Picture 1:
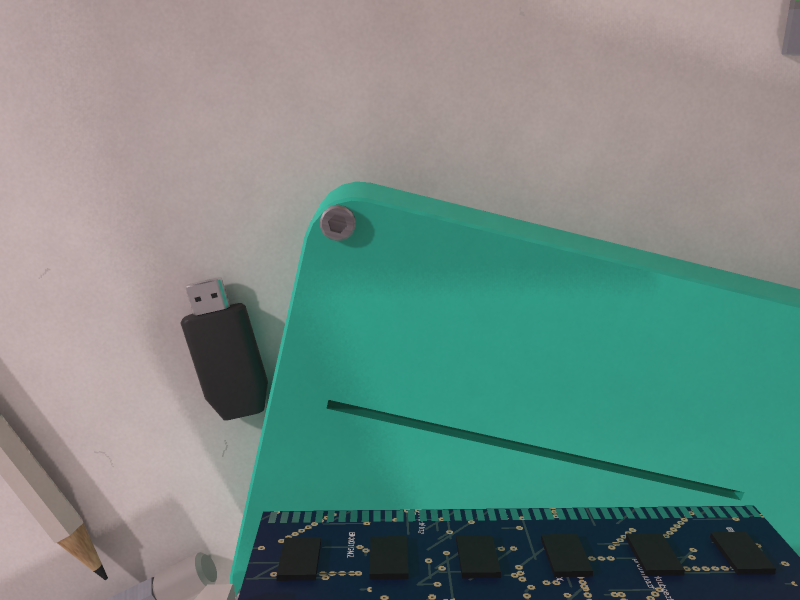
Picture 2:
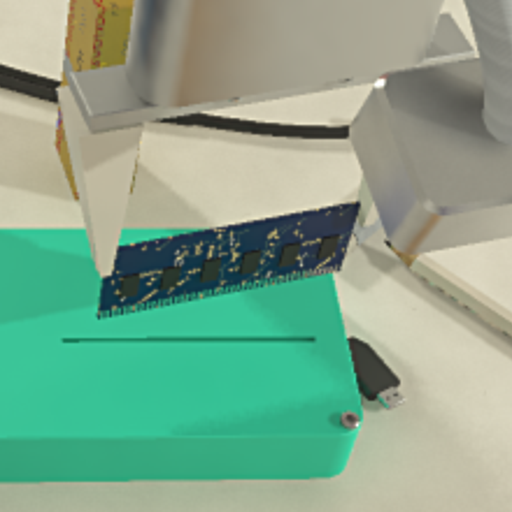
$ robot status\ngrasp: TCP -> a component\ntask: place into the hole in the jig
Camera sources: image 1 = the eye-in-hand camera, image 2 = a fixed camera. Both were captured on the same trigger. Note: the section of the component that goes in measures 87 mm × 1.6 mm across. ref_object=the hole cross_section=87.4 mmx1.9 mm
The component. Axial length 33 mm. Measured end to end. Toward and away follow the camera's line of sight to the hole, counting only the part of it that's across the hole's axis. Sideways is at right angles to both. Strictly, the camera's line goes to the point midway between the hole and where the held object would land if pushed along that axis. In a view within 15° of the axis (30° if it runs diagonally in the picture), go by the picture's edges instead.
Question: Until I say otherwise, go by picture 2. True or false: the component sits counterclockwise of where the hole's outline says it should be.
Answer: True.
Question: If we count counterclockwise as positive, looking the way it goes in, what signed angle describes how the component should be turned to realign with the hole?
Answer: -14°
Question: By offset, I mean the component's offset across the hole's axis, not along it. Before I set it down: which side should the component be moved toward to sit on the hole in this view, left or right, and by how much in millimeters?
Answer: Left, 7 millimeters
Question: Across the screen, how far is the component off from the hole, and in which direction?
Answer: 7 mm to the right
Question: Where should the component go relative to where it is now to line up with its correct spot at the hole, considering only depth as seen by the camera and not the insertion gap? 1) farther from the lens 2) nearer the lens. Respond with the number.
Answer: 2
